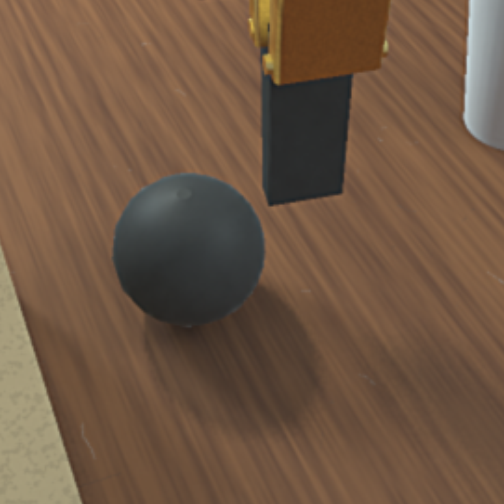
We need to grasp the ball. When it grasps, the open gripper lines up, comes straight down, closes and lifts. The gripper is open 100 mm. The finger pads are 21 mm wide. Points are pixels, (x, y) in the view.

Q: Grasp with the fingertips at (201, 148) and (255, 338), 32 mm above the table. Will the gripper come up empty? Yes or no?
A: No
